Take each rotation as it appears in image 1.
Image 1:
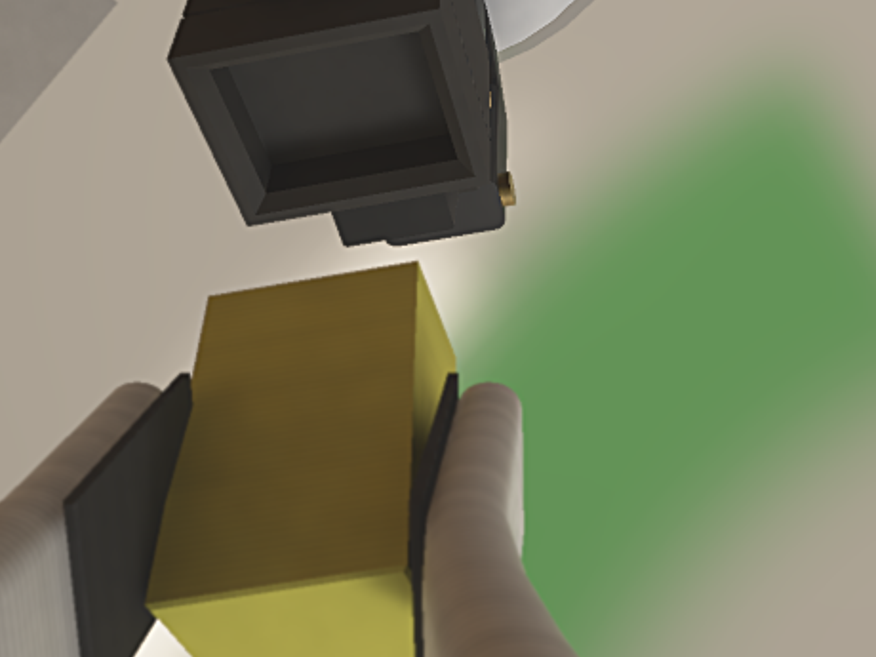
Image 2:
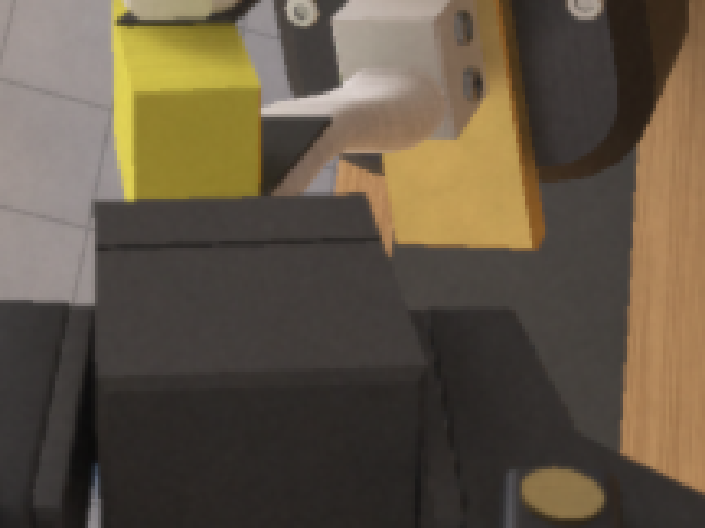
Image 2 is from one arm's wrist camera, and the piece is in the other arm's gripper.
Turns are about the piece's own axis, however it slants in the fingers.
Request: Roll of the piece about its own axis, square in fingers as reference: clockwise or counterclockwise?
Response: Counterclockwise
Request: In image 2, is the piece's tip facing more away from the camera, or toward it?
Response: Toward
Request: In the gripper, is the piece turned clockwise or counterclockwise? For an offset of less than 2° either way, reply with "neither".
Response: Counterclockwise
